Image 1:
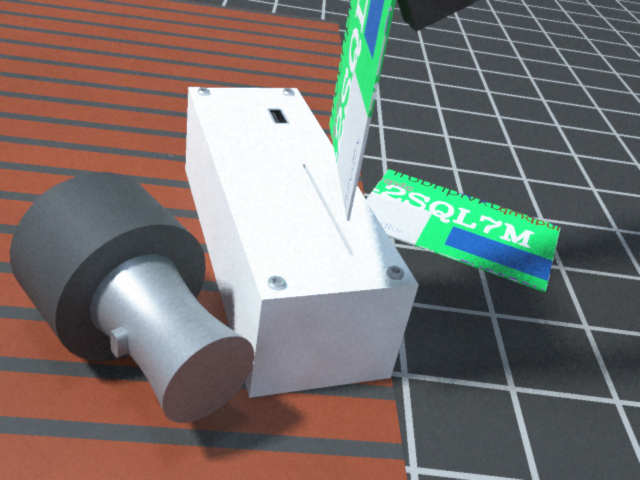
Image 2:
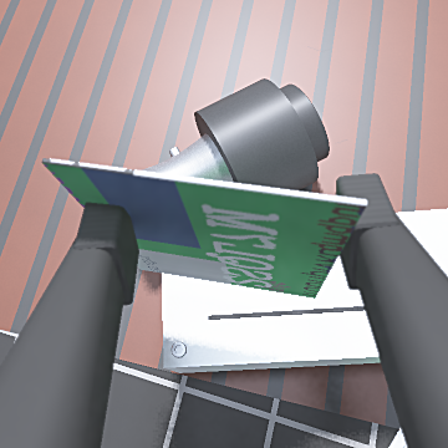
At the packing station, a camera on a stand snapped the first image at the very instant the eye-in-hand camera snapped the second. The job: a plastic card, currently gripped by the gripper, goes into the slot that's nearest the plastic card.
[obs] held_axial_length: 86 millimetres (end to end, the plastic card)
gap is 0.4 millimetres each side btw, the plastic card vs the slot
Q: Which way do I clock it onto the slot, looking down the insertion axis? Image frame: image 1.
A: Counterclockwise
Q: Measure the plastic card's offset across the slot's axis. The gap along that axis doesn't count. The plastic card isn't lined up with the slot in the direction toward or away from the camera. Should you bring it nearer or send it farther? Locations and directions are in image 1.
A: Farther
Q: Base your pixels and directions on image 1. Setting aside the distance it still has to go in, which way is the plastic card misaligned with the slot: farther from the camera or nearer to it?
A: Nearer
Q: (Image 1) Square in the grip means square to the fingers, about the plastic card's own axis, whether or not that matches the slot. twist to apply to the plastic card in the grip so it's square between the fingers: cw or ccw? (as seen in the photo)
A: ccw
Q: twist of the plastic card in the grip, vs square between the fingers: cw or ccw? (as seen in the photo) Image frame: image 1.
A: cw
